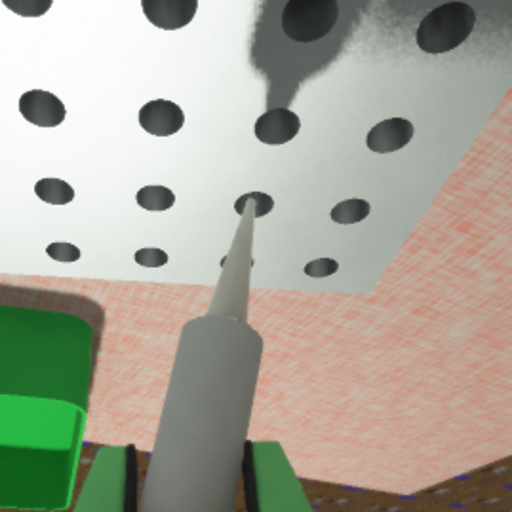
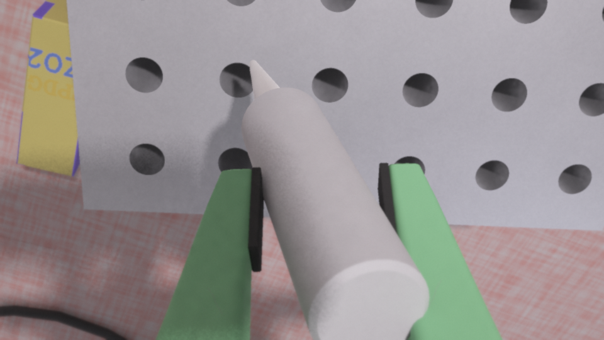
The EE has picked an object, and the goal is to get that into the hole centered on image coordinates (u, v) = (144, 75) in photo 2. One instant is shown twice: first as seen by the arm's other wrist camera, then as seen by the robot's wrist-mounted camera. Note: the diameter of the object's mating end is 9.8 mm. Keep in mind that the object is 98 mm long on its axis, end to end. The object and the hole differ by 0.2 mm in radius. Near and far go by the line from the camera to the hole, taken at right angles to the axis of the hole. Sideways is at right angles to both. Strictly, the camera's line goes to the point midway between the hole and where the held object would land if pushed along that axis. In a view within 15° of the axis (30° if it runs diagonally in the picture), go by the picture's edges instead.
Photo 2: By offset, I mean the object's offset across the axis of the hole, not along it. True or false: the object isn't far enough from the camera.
True
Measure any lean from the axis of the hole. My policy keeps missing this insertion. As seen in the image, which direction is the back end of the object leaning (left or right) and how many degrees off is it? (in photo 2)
Right, 11 degrees
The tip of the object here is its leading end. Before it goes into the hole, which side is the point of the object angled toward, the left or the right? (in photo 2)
It's angled toward the left.
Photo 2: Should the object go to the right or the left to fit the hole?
It should go to the left.
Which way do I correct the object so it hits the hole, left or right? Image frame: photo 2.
left
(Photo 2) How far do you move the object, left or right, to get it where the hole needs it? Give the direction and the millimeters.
26 mm left
